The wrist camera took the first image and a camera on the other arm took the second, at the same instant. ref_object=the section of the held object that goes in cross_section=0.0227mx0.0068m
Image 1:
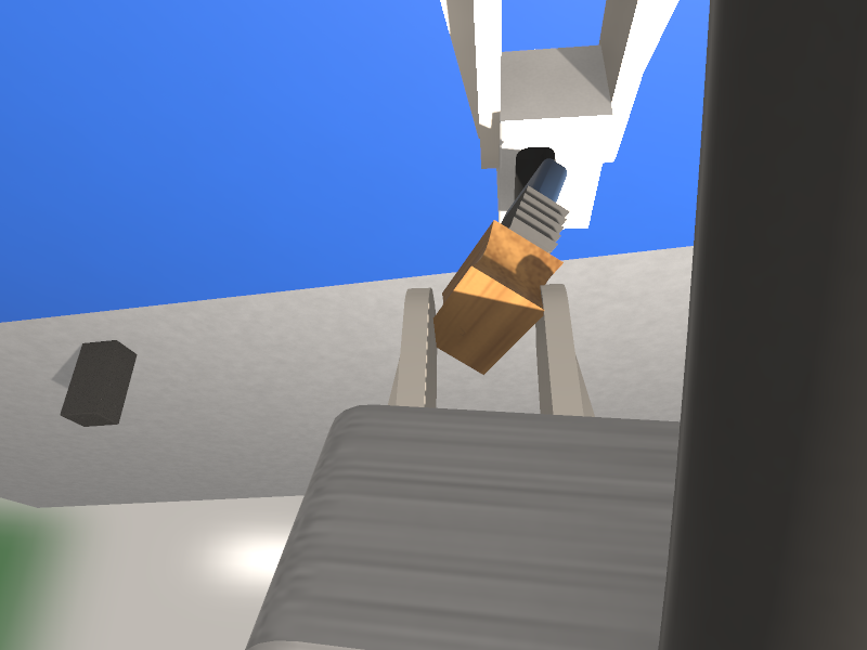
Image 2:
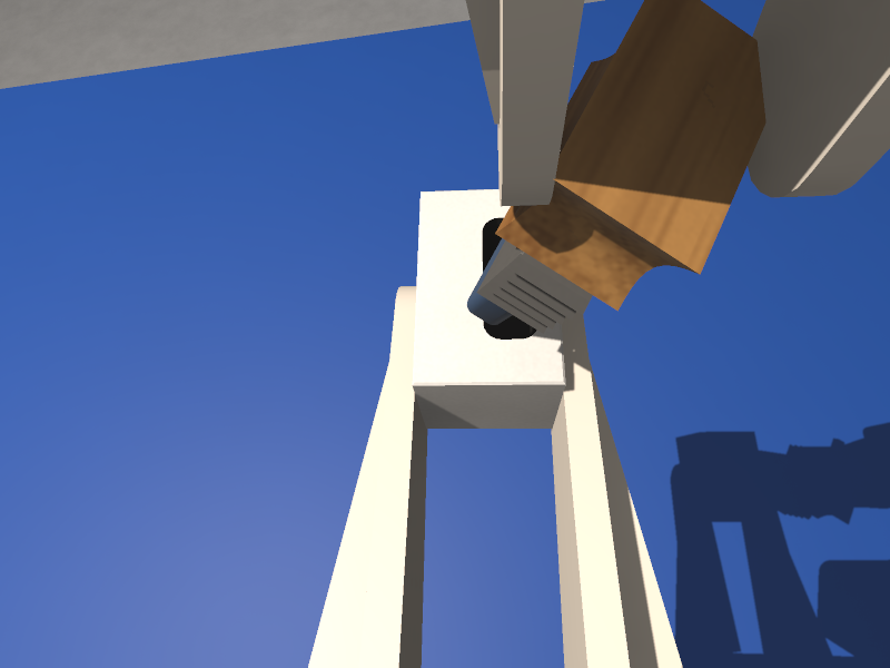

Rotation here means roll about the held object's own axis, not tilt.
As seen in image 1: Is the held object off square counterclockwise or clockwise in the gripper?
Clockwise
